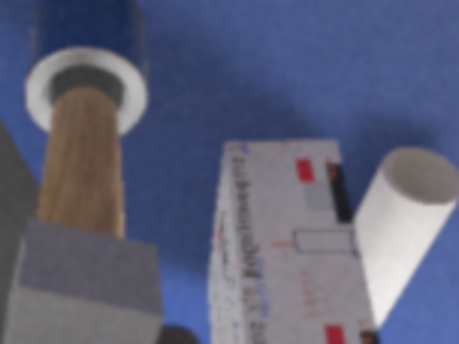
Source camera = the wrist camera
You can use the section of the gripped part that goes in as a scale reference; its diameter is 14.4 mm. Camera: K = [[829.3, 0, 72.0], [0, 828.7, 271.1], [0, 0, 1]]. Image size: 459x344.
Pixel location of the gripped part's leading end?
(84, 119)
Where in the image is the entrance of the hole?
(85, 99)
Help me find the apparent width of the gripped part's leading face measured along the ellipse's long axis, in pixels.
67 px
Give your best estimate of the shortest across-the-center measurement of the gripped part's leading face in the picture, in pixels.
63 px
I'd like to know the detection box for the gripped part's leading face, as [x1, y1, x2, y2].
[51, 87, 118, 150]
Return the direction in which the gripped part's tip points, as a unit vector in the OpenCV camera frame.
[0.03, -0.53, 0.85]
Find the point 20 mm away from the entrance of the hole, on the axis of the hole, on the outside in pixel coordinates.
(82, 163)
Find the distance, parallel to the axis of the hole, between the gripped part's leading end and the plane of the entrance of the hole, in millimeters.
10 mm
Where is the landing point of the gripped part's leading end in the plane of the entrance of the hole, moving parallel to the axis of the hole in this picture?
(85, 90)
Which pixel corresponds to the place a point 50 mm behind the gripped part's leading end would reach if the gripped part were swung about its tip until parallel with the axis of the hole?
(75, 312)
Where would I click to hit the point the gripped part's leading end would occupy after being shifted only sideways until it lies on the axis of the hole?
(84, 128)
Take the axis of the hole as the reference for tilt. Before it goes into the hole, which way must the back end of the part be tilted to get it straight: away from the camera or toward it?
The back end must be tilted 21° away from the camera.
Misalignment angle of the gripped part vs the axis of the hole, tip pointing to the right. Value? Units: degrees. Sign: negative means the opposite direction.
0
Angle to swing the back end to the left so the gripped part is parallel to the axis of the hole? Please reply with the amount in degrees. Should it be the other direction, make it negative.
0
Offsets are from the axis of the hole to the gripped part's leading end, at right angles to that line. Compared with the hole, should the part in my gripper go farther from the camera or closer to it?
It should go farther from the camera.
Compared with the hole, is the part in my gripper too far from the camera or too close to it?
It's too close to the camera.
